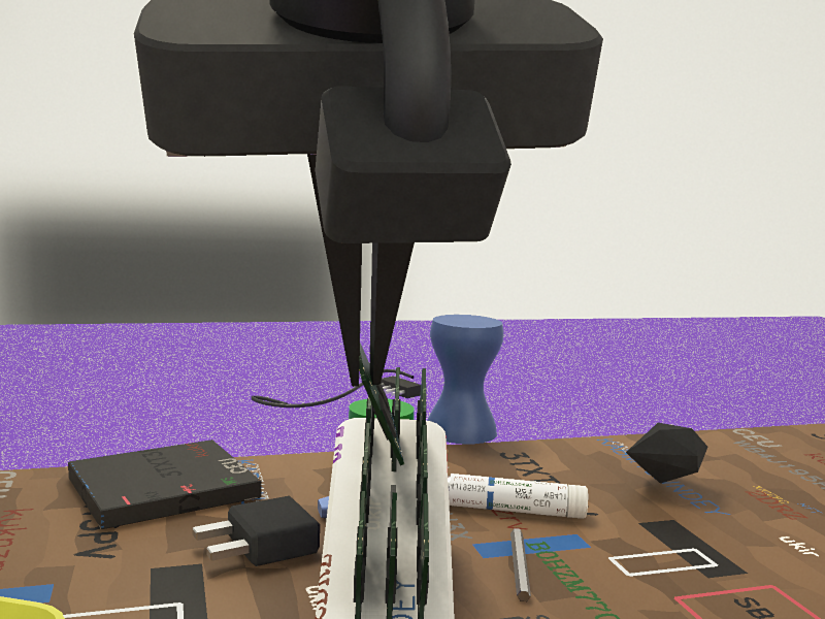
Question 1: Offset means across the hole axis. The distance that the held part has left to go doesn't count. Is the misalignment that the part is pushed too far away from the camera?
No
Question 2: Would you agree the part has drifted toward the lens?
Yes
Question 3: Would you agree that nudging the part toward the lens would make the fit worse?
Yes
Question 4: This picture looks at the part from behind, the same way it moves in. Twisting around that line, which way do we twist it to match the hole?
Clockwise.
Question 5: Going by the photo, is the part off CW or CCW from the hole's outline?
It's off 10° CCW.
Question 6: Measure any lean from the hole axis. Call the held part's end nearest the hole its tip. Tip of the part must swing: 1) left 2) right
1
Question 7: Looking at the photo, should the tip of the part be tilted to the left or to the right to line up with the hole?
To the left.
